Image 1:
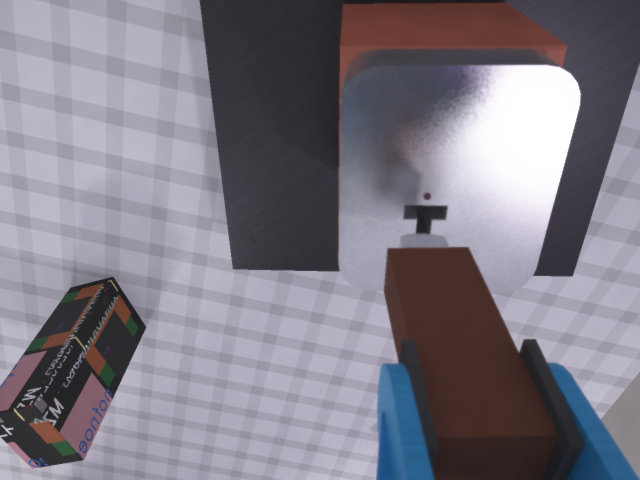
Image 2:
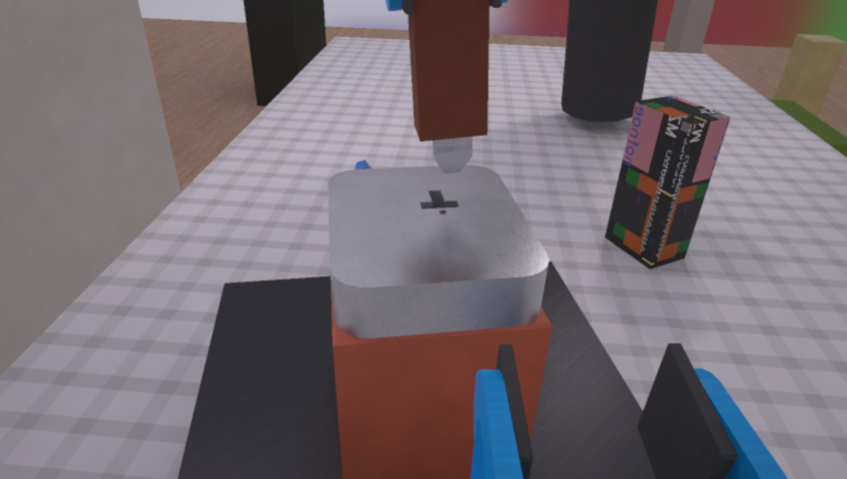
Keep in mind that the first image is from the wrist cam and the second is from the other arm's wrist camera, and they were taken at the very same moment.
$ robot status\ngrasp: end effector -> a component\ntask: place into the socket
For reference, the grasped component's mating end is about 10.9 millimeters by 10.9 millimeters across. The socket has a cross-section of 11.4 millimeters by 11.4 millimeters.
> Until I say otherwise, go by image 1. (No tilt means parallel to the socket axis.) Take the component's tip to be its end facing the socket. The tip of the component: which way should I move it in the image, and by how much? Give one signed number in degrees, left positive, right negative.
-4.3°
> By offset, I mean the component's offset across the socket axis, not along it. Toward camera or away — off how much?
1.6 mm toward the camera.
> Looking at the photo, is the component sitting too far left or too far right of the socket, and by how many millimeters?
Too far left, 3.1 mm
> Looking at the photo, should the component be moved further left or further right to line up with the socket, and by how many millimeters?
Further right, 3.1 mm
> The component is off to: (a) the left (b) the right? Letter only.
a
